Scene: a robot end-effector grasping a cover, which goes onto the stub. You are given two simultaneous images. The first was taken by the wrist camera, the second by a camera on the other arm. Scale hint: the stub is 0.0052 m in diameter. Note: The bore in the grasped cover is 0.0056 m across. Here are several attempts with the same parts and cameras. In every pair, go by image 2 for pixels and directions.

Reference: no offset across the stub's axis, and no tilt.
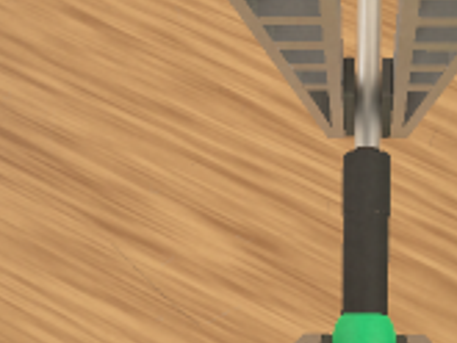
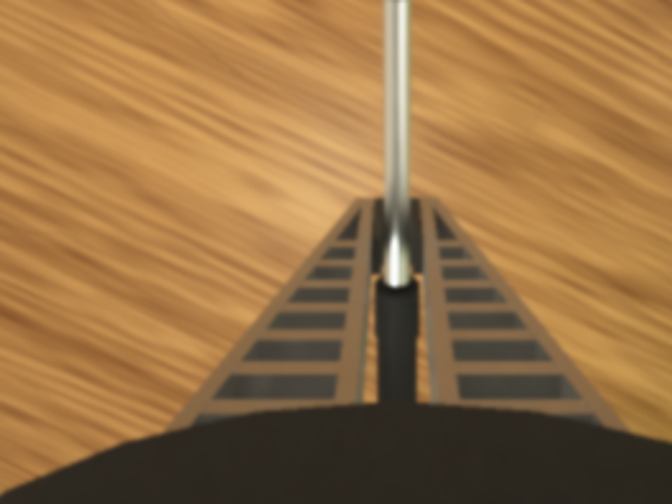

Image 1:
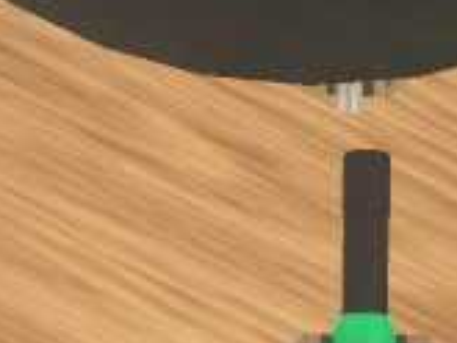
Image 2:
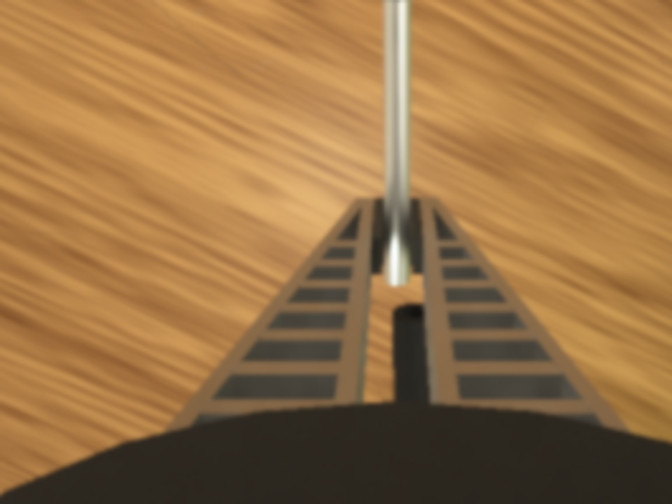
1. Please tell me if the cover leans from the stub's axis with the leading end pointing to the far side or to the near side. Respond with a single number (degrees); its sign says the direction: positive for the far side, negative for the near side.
9
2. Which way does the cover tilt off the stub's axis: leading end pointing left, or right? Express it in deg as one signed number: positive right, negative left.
0
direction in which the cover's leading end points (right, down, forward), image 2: [0.00, -0.98, -0.18]

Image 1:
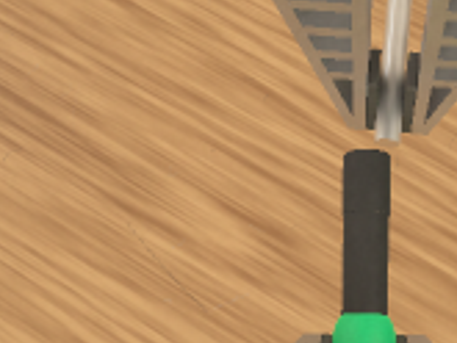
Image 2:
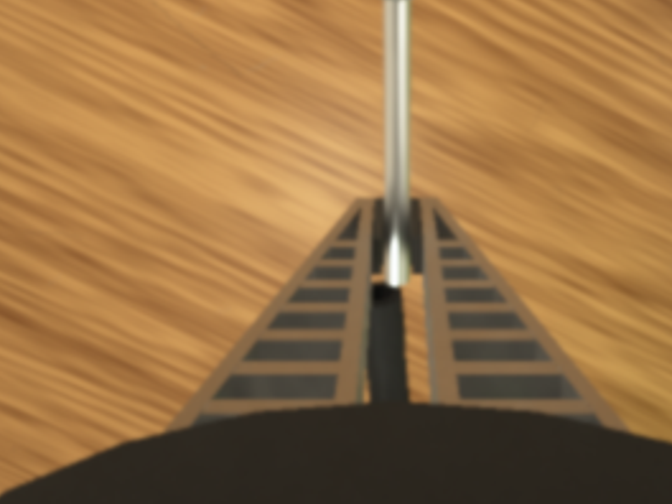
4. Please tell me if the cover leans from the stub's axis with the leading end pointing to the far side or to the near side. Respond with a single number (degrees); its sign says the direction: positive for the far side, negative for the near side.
0
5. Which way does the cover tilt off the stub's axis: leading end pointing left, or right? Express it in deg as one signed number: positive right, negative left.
-4
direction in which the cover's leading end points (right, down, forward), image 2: [-0.08, -0.94, -0.34]

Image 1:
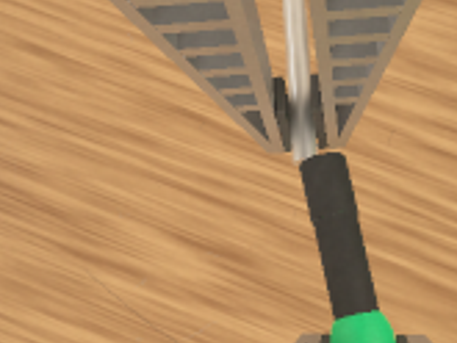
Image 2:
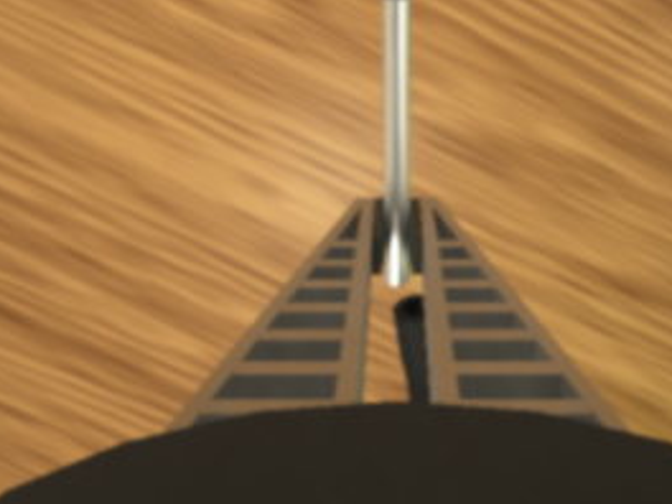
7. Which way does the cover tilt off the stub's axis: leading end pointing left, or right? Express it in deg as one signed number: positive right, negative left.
-8
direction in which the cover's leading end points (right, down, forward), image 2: [-0.14, -0.93, -0.33]

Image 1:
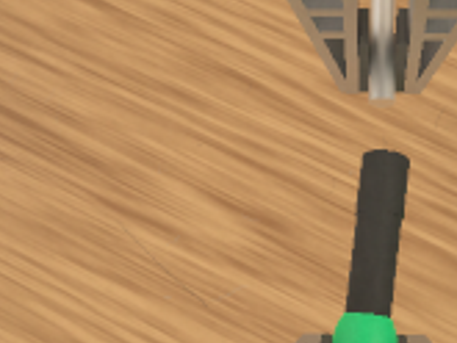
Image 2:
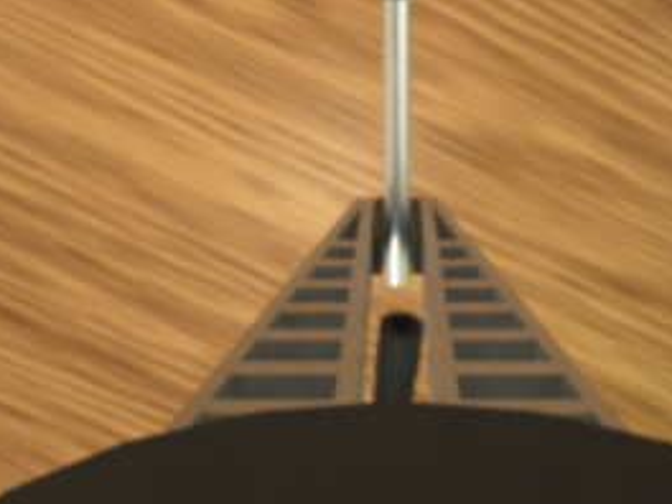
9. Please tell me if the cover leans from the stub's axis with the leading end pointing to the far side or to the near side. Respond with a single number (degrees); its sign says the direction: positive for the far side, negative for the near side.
0
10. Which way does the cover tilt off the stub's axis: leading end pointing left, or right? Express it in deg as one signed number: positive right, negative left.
6
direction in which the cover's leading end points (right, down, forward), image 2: [0.10, -0.94, -0.34]
